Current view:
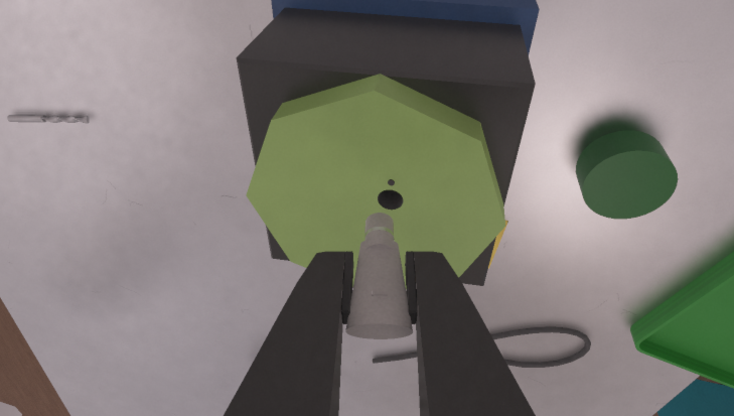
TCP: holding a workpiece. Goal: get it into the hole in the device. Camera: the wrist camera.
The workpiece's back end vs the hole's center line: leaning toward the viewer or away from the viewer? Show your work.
Tip at [379, 221]
30 mm back along its center line: [379, 323]
If it were straight, that would be at [358, 316]
The difference has a component of 4.0 px away from the viewer
At about 2.76 px/mm, that's 4.0 / 2.76 = 1.4 mm
Its back end leans asin(1.4 / 30) = 3° that way, so its tip points toward the viewer
Answer: Away
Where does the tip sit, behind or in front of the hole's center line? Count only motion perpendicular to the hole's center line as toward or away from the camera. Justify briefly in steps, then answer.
Tip at [379, 221], hole at [390, 199]
Gap along the axis ≈ 14.3 mm
Pushed straight in, it lands at [386, 188]
Its miss has a component of 10.5 px toward the viewer
Scale that way ≈ 2.64 px/mm
Offset = 10.5 / 2.64 = 4.0 mm
Answer: In front
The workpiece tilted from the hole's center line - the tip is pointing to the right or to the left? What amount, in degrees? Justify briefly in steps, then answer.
Tip at [379, 221]
30 mm back along its center line: [379, 323]
If it were straight, that would be at [358, 316]
The difference has a component of 21.7 px to the right
At about 4.66 px/mm, that's 21.7 / 4.66 = 4.7 mm
Its back end leans asin(4.7 / 30) = 9° that way, so its tip points to the left
Answer: Left, 9°
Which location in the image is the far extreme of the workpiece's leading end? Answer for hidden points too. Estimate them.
[377, 231]
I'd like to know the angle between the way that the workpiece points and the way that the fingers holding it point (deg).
0°
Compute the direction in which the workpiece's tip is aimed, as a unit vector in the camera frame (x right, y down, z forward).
[0.00, -0.67, 0.74]
